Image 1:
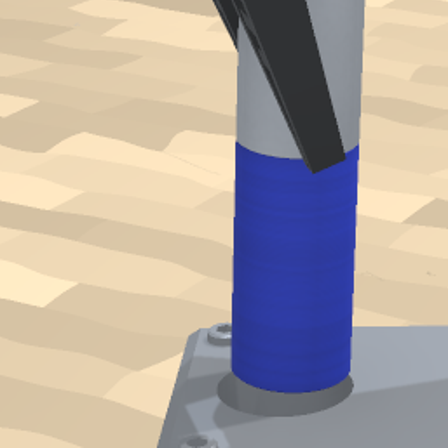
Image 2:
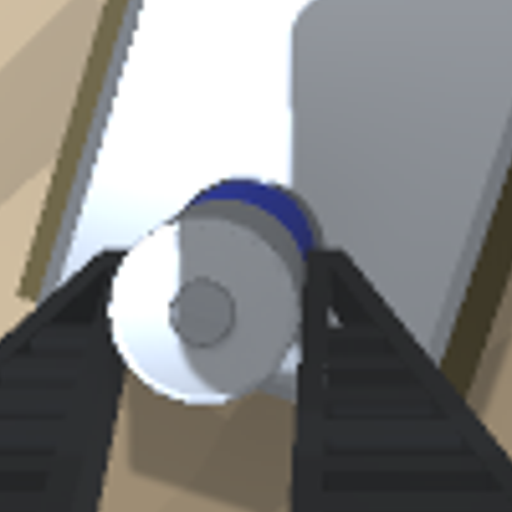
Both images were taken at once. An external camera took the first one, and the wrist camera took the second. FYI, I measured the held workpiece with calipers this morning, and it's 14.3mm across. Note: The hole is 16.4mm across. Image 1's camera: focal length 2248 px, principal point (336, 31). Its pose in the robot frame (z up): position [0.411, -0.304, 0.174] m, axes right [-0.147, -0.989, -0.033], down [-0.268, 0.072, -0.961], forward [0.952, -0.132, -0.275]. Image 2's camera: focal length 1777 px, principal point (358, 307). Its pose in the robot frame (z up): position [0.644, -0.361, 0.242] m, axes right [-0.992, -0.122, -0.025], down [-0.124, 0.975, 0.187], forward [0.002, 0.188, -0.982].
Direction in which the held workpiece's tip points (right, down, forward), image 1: [-0.03, 0.96, 0.28]
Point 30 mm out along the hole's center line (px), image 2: (217, 308)
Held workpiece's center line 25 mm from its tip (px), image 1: (296, 172)
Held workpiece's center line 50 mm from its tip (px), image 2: (203, 312)
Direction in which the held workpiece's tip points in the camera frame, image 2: [0.00, -0.12, 0.99]
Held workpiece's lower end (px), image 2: (245, 250)
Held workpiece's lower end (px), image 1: (290, 369)
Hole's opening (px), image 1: (285, 386)
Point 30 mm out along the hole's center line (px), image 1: (275, 149)
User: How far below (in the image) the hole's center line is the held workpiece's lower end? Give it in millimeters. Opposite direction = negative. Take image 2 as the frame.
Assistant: -0.8
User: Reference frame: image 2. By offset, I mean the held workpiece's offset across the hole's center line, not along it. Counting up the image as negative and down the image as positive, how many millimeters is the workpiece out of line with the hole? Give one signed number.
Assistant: -0.8 mm
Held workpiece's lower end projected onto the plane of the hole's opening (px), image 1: (291, 385)
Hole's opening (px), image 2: (247, 254)
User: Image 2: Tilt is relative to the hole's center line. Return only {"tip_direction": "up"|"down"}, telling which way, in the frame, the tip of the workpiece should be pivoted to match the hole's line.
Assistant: {"tip_direction": "up"}
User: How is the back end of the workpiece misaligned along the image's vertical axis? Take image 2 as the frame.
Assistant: Tilted up
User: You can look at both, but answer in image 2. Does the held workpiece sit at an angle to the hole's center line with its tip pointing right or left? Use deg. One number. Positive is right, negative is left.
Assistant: -1
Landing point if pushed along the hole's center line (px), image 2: (247, 247)
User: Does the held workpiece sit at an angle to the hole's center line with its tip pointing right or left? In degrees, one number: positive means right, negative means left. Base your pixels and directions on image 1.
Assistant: -4
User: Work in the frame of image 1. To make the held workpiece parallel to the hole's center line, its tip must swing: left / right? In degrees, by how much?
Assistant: Right, 4 degrees
